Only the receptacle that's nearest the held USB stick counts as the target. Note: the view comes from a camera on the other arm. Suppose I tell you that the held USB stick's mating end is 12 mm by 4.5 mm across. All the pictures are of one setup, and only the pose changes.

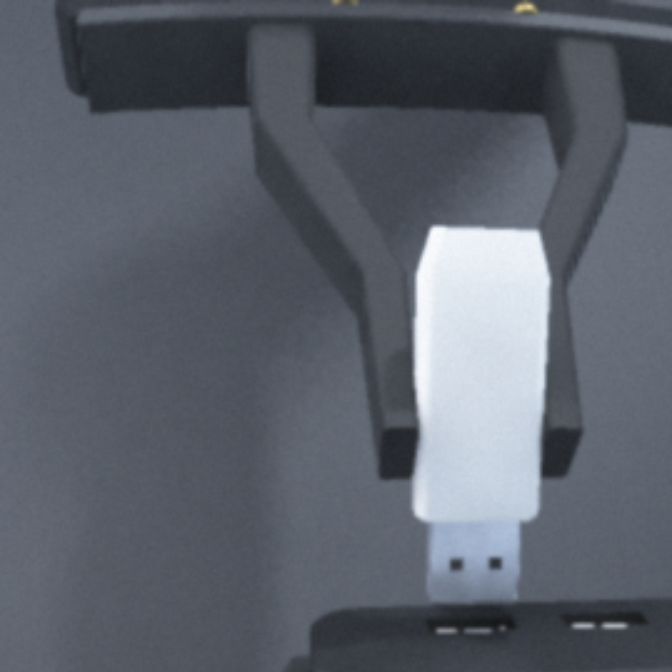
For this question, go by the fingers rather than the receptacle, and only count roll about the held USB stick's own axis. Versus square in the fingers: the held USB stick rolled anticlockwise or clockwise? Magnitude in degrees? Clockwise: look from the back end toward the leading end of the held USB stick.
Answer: 0.0 degrees
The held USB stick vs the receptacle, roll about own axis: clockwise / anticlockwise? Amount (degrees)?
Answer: 0.0 degrees
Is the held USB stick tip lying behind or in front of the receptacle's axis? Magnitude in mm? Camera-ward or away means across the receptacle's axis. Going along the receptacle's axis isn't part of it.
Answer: 0 mm
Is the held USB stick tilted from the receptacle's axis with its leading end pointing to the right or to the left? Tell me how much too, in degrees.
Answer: 0.0 degrees
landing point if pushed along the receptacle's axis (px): (471,624)

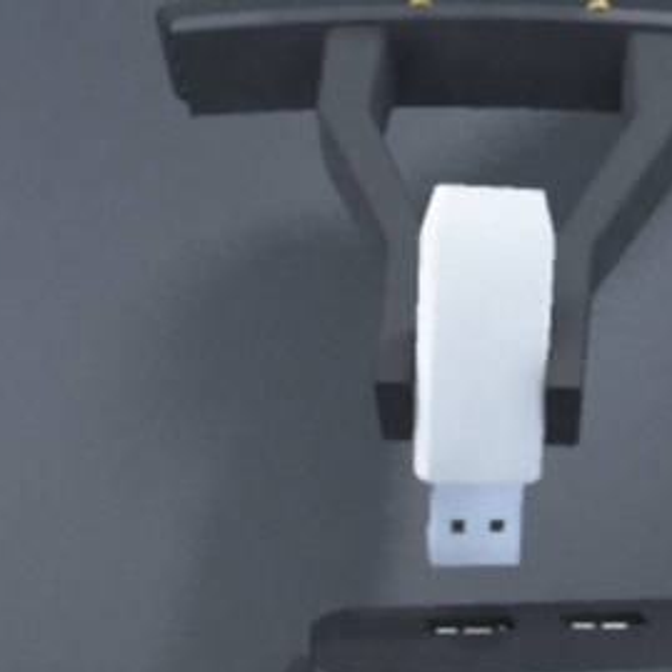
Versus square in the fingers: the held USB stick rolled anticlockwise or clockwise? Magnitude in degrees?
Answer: 12.9 degrees anticlockwise
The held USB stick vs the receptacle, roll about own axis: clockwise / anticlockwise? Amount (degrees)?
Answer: 0.0 degrees
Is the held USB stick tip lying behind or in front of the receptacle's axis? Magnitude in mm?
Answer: 0 mm
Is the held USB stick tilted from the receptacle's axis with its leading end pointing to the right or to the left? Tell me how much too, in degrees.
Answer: 0.4 degrees left
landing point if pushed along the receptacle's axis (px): (471,623)

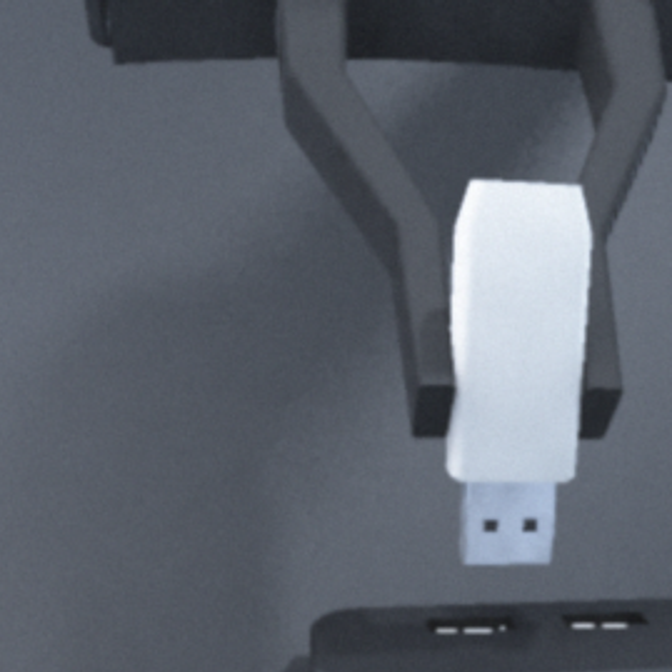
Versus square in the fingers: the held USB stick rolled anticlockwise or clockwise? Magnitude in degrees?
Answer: 0.0 degrees
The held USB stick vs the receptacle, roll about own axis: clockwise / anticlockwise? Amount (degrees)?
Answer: 0.9 degrees clockwise
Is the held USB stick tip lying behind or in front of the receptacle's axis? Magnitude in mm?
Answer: 1 mm in front
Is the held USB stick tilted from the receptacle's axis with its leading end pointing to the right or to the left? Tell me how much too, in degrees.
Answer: 0.5 degrees left
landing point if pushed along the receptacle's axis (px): (502,628)

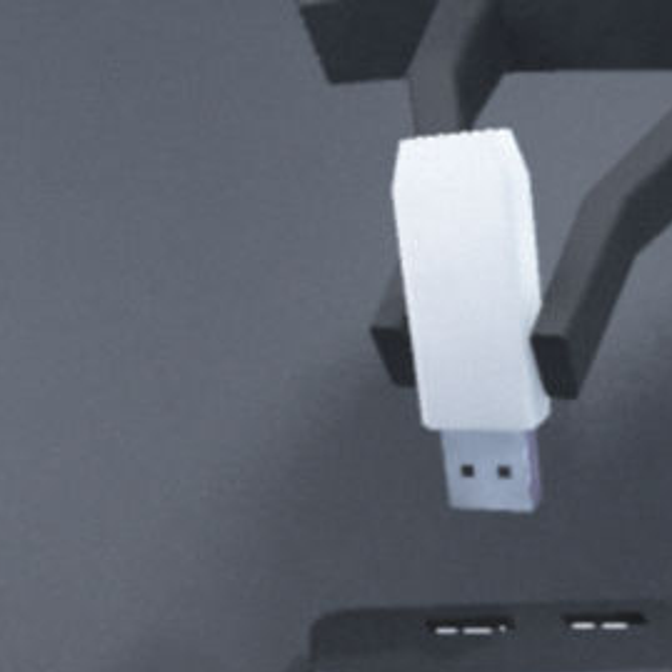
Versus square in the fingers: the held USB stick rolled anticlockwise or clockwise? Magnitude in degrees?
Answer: 0.2 degrees anticlockwise
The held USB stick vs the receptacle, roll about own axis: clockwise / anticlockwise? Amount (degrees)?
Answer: 31.2 degrees clockwise
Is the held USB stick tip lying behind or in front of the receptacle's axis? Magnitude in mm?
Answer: 3 mm behind
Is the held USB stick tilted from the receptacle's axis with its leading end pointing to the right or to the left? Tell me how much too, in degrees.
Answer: 8.0 degrees right
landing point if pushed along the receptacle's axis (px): (491,617)

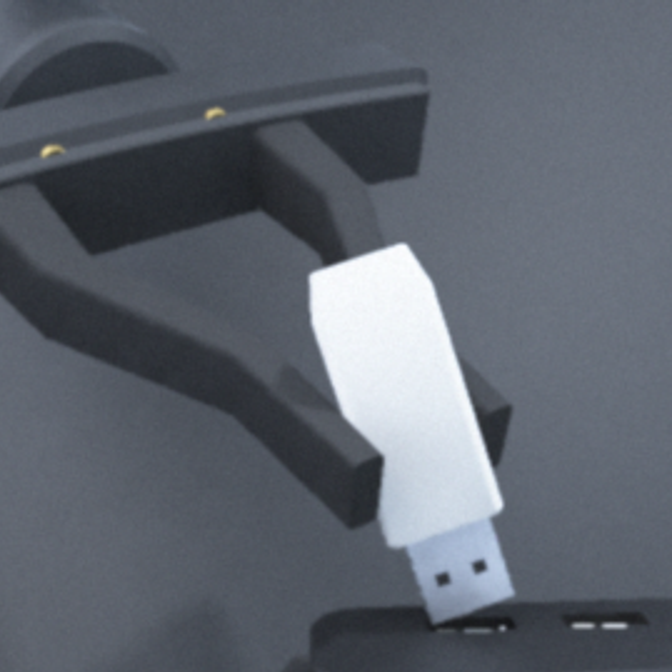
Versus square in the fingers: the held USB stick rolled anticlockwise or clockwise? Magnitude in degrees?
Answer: 27.8 degrees clockwise
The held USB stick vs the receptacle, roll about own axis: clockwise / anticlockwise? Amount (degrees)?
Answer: 0.2 degrees clockwise
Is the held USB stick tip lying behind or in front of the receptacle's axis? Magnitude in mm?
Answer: 0 mm
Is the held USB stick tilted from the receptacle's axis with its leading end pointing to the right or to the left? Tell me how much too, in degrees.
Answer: 19.6 degrees right
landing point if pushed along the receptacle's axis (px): (471,624)

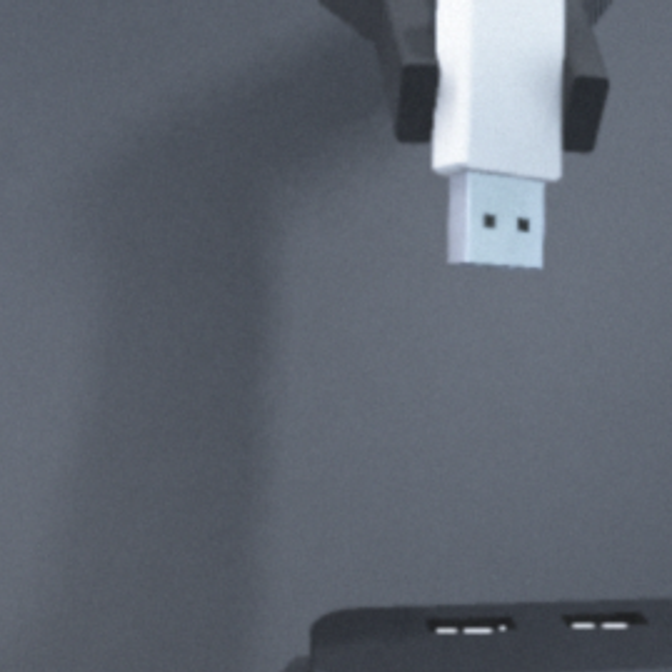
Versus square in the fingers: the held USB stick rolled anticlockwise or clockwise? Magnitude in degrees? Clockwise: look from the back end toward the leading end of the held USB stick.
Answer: 25.2 degrees anticlockwise
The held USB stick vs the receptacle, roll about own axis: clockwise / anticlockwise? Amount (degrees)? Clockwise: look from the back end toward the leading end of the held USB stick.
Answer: 25.2 degrees anticlockwise
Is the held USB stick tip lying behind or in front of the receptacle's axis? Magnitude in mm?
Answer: 0 mm
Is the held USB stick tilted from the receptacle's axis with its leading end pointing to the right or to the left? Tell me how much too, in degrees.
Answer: 0.9 degrees right
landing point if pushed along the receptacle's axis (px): (482,623)
